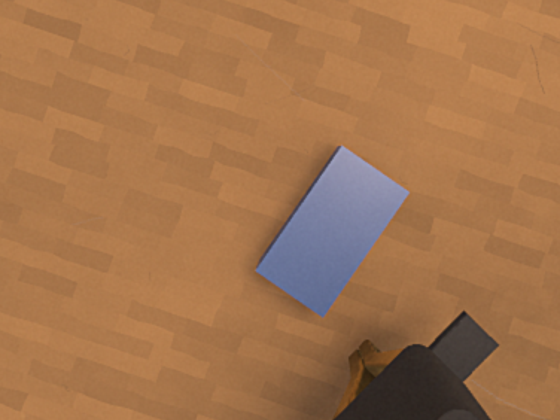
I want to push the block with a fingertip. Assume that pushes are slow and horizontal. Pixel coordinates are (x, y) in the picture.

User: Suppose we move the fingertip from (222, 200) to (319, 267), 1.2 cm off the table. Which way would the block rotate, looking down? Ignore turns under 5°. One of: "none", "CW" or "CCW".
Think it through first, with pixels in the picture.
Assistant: In the picture, it goes mostly right.
The center of mass is at (330, 227).
The push's line passes below the center of mass.
Pushing right, below the center of mass, turns it counterclockwise.
Answer: CCW
